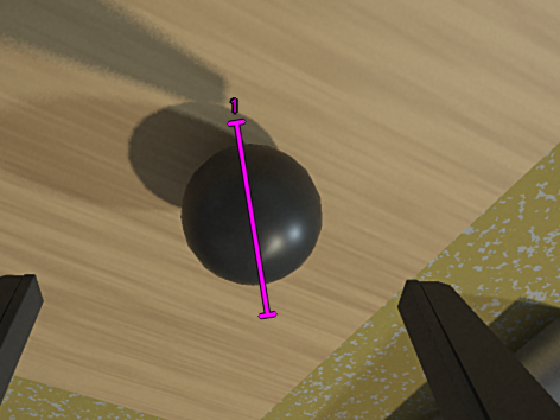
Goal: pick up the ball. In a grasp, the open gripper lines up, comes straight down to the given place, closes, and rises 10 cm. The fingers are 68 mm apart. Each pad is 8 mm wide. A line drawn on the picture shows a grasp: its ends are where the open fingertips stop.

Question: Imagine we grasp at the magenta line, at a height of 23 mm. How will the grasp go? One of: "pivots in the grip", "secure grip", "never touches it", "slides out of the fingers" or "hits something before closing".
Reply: secure grip
